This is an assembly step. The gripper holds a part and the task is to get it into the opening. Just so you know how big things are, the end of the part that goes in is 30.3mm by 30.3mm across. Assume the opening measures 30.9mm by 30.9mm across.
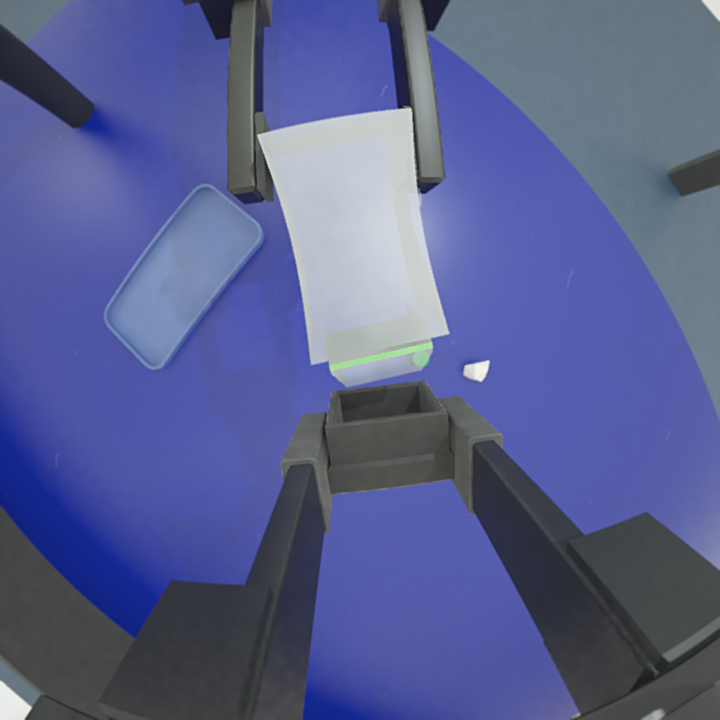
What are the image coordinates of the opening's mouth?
(382, 400)
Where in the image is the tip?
(378, 364)
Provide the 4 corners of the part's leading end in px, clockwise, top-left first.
(341, 359), (404, 345), (421, 369), (347, 387)
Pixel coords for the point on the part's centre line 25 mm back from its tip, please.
(364, 292)
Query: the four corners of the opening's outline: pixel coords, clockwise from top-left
(338, 392), (418, 382), (435, 410), (335, 422)
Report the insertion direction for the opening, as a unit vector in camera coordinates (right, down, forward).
[0.11, 0.97, 0.21]
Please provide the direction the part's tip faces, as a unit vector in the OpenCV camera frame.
[0.19, 0.91, 0.38]
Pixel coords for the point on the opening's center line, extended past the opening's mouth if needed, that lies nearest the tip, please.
(378, 364)
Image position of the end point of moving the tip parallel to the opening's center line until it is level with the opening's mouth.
(382, 400)
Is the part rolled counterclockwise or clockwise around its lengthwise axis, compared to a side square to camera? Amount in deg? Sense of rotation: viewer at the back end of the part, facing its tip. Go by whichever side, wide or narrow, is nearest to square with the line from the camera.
Counterclockwise, 5.2°
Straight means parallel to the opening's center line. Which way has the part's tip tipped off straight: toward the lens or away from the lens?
Away from the lens, by 10.0°.
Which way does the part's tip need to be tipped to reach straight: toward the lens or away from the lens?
Toward the lens, by 10.0°.
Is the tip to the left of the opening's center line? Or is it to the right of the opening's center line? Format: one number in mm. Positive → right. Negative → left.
0
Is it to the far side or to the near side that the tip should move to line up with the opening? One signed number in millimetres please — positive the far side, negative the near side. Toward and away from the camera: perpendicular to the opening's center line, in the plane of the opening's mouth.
0
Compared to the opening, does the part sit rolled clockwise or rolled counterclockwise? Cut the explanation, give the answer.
Counterclockwise
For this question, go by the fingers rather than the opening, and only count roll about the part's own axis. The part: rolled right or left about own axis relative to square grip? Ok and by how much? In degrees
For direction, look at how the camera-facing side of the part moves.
Right, 0.6°
